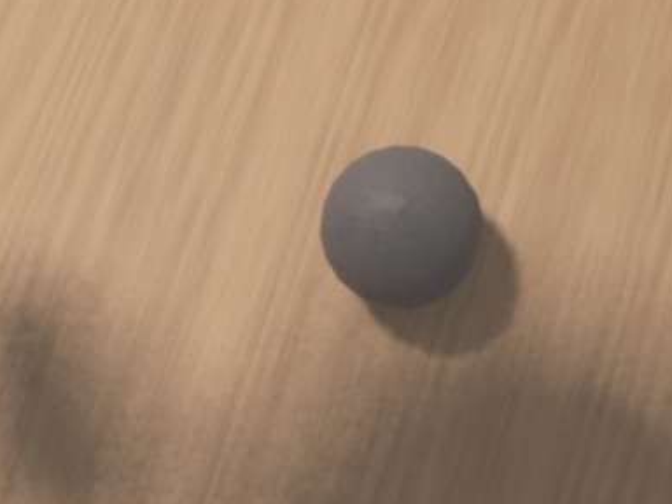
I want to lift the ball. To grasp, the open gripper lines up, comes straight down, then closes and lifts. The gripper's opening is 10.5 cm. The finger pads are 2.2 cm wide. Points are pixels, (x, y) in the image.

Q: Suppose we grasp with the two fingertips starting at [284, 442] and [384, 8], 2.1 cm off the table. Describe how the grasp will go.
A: It's held firmly, and lifts cleanly.
